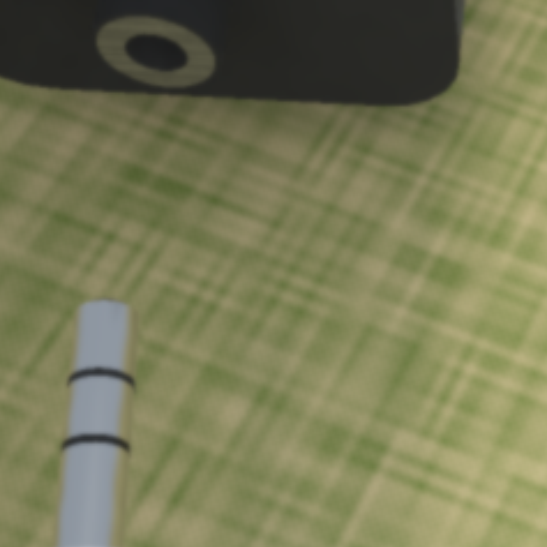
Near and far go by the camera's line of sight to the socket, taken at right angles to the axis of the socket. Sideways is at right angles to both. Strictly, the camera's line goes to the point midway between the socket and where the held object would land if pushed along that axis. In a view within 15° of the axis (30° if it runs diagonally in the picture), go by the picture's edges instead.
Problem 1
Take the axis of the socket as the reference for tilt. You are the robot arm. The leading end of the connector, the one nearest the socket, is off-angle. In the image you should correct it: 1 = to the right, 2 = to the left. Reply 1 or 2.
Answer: 1
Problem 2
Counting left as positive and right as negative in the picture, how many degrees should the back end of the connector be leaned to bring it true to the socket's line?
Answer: 5°
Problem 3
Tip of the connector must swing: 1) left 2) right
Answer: 2
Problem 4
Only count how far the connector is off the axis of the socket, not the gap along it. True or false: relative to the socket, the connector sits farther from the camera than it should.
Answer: True
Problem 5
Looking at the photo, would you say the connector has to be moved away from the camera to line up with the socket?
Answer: No
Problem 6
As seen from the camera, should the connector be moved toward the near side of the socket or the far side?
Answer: near
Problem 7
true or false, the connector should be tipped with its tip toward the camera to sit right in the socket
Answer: true
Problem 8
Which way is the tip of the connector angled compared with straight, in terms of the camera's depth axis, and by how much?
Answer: Away from the camera, 6°
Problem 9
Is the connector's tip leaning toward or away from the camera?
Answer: It's leaning away from the camera.
